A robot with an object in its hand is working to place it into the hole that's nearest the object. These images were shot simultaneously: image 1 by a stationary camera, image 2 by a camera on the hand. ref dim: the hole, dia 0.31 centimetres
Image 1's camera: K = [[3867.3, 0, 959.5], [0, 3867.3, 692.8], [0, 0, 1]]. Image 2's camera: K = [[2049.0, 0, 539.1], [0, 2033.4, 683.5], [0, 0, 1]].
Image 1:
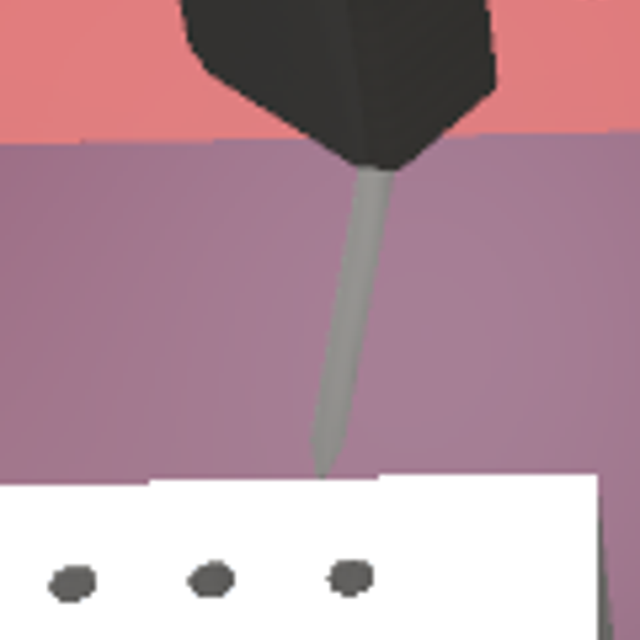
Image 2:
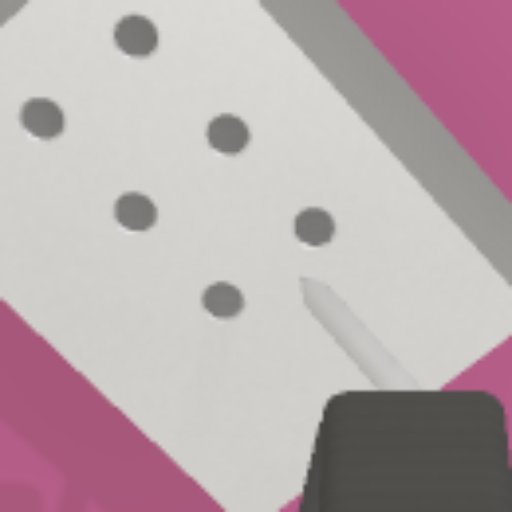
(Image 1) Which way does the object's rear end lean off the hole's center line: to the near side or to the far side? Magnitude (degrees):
14° to the far side

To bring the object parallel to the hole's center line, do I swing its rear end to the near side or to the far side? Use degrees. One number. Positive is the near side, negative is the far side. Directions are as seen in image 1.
14

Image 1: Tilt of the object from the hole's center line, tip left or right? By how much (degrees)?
17° left

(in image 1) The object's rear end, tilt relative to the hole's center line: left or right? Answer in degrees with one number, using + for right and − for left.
17

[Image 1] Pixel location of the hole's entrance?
x=351, y=576

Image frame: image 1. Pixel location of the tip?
x=319, y=482

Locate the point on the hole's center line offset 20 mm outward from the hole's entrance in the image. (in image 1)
x=317, y=399

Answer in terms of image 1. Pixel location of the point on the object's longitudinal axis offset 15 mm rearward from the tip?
x=352, y=302

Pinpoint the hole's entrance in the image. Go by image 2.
x=314, y=228

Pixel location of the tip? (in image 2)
x=301, y=278

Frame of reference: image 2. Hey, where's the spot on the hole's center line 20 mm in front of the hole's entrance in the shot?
x=307, y=339

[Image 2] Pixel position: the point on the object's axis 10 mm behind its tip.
x=350, y=333

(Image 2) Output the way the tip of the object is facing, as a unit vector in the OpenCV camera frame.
[-0.43, -0.54, 0.73]

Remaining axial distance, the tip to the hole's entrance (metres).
0.011 m

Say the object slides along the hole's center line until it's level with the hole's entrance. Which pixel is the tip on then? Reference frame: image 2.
x=306, y=220

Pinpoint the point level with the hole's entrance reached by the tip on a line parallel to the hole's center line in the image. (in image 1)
x=338, y=577

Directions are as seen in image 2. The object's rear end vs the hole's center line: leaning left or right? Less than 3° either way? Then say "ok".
right

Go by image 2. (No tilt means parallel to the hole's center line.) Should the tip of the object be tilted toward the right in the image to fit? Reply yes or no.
yes

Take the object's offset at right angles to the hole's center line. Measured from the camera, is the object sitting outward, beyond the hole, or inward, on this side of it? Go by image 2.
Inward
